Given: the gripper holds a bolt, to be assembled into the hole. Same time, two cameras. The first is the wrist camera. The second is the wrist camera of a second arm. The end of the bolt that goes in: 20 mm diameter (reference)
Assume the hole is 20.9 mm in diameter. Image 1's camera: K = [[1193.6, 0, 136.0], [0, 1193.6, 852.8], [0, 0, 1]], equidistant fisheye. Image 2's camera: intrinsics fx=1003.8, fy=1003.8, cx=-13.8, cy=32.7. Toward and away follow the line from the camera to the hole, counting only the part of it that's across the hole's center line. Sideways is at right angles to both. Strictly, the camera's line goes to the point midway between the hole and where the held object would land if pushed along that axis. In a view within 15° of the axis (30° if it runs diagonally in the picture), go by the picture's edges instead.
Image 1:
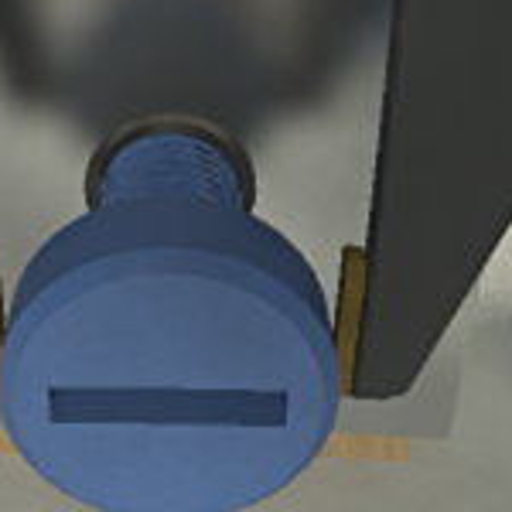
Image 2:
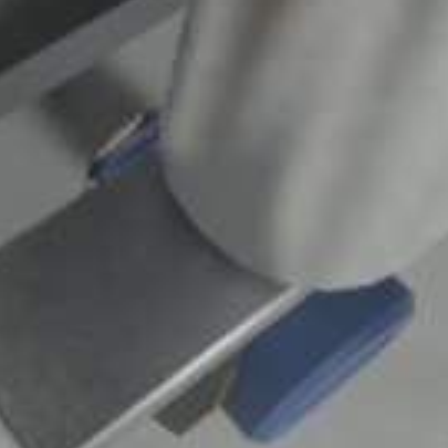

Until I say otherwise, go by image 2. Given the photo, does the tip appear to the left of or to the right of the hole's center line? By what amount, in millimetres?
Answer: 0.1 mm left
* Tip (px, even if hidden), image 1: (170, 191)
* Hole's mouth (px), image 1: (170, 189)
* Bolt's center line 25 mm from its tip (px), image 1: (169, 273)
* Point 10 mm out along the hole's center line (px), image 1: (170, 219)
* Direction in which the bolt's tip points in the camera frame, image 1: [0.03, -0.84, 0.54]
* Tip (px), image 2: (133, 152)
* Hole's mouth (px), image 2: (132, 150)
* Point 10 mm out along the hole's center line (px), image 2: (166, 187)
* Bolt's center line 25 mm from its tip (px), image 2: (220, 247)
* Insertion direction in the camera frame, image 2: [-0.58, -0.64, 0.51]
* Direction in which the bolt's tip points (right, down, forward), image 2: [-0.57, -0.65, 0.50]
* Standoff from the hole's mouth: 0.2 mm
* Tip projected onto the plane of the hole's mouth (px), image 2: (132, 151)
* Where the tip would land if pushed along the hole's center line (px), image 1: (170, 190)
